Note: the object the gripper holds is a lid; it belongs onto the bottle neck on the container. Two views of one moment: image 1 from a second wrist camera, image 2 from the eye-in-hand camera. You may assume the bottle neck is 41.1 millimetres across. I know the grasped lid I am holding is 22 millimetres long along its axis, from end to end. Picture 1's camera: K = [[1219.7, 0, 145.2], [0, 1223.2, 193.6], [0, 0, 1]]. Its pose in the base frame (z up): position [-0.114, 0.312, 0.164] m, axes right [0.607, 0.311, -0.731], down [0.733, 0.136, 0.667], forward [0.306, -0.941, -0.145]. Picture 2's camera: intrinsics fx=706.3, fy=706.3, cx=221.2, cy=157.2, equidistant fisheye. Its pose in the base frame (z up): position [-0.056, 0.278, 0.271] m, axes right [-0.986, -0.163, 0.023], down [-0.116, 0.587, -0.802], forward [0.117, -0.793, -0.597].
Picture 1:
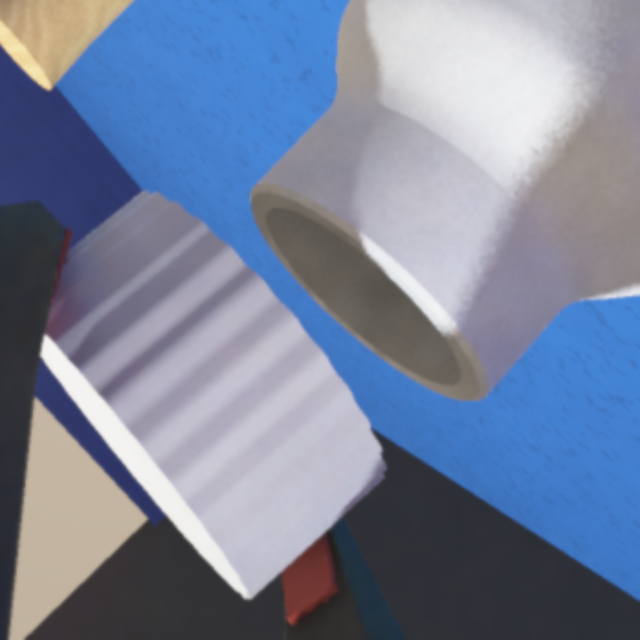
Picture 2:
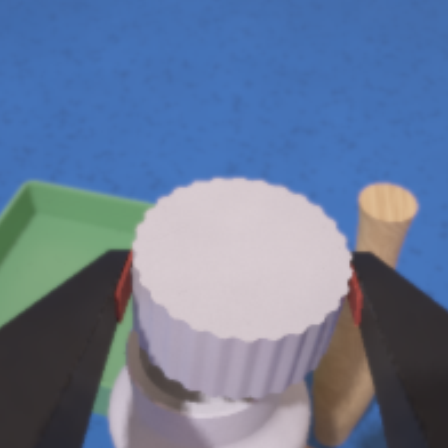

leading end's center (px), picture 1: [255, 335]
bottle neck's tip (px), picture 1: [359, 297]
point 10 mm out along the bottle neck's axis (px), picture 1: [310, 351]
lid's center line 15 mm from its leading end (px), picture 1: [167, 409]
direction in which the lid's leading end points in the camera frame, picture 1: [0.77, -0.61, 0.20]
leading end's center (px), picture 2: [232, 314]
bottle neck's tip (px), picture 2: [205, 346]
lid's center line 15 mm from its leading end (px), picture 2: [239, 273]
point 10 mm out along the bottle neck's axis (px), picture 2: [203, 323]
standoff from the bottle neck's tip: 14 mm
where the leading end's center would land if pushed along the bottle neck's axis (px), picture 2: [233, 347]
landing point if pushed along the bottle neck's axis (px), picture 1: [326, 260]
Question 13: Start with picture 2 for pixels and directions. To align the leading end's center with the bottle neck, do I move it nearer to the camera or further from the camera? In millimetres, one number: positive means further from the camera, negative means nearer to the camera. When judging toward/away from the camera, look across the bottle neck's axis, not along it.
+1
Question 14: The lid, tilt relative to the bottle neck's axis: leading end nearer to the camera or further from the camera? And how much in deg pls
0°
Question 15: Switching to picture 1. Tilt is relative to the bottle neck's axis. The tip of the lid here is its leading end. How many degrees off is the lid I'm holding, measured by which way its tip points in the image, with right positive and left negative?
6°
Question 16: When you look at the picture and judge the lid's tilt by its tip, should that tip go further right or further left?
The tip should go further left.
